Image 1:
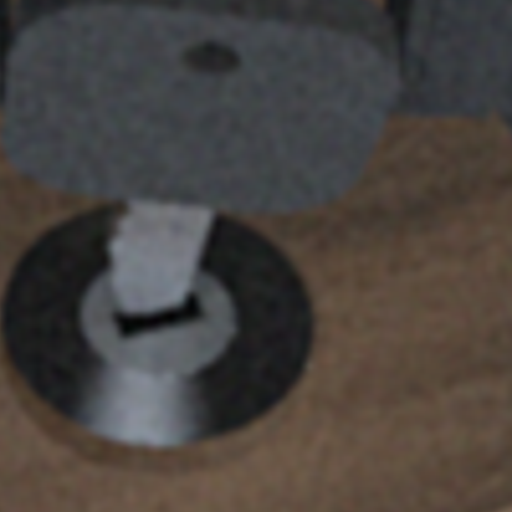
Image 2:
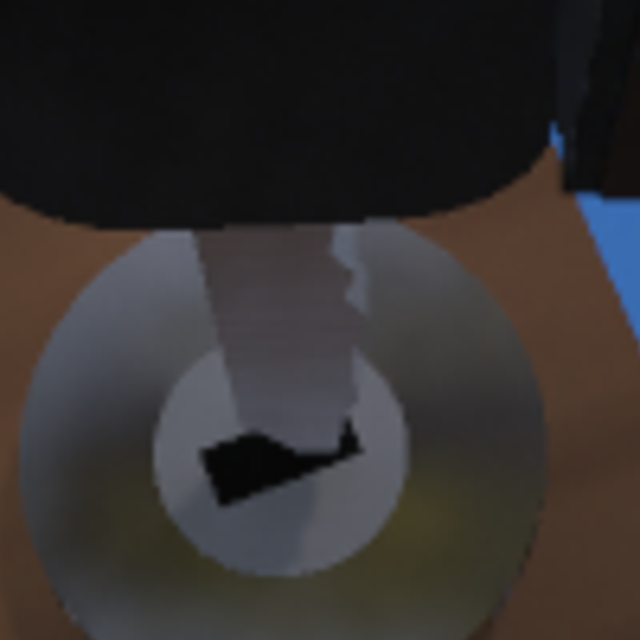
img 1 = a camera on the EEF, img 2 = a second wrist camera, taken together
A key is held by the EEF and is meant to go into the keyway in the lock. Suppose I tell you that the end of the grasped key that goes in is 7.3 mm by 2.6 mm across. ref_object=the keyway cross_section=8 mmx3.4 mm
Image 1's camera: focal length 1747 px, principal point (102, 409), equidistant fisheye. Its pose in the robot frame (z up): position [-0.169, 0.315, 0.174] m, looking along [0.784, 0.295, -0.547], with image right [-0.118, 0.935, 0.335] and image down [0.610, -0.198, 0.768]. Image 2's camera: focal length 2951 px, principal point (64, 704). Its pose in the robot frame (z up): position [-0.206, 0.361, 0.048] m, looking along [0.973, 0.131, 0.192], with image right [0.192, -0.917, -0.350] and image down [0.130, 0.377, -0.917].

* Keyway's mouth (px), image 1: (157, 315)
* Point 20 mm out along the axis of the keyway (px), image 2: (263, 345)
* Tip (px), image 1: (136, 298)
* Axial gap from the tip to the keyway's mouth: 0.0029 m
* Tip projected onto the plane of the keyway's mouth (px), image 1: (134, 319)
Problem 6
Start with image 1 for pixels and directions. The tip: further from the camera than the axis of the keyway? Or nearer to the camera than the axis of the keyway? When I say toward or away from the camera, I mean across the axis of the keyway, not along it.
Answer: Nearer
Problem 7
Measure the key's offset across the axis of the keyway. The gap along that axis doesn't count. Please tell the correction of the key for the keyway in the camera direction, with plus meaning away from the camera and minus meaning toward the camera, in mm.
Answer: +0.7 mm
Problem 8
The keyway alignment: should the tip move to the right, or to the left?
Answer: Right
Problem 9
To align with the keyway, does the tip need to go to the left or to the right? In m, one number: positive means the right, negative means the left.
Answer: 0.0020
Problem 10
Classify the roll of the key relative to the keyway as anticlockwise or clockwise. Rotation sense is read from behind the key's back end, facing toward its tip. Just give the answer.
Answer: Clockwise
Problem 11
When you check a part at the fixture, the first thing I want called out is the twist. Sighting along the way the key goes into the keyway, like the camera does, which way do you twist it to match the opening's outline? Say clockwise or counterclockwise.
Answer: counterclockwise
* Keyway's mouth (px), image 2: (280, 452)
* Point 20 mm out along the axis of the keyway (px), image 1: (173, 155)
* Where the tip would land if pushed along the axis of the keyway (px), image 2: (319, 441)
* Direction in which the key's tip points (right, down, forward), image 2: [0.18, 0.42, 0.89]
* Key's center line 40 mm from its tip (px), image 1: (207, 50)
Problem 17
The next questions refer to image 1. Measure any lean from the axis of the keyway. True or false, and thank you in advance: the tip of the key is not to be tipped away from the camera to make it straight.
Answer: True
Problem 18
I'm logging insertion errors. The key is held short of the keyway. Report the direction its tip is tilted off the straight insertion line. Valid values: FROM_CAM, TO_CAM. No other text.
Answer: FROM_CAM
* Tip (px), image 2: (318, 427)
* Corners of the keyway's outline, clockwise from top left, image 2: (197, 452), (340, 395), (363, 453), (220, 509)
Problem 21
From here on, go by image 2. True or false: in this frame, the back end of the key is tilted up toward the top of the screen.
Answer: True
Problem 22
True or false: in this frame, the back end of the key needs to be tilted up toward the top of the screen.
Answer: False
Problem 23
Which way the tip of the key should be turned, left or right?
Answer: It should be turned to the left.
